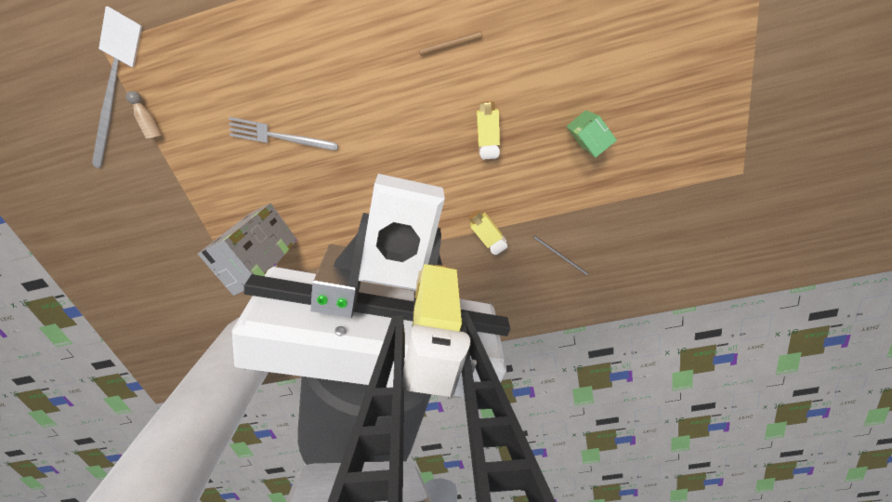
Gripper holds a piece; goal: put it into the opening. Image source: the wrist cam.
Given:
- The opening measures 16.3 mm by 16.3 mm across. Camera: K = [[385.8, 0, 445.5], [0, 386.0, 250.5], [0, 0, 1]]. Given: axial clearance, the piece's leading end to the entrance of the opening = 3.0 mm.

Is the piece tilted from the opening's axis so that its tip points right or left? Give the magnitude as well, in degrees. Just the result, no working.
2° right

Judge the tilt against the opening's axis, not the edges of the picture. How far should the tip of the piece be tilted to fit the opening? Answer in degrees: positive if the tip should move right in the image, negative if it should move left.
-2°

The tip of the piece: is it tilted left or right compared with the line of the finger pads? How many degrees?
3° right

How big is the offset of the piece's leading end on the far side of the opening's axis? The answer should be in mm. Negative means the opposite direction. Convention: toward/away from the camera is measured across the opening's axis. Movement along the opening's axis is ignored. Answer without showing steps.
14.6

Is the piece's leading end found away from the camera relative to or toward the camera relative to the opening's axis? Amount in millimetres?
14.6 mm away

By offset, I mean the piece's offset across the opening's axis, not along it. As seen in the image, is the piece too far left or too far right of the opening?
Too far right

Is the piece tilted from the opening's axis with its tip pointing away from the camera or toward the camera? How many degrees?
0°
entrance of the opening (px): (398, 242)
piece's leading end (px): (435, 279)
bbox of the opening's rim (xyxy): [376, 222, 420, 261]
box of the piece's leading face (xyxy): [417, 264, 452, 294]
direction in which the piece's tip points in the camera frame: [-0.02, -0.45, 0.89]
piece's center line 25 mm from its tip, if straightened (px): (437, 316)
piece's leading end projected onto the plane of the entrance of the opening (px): (434, 275)
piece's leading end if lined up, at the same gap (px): (397, 246)
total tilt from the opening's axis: 2°
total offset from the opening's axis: 20.7 mm
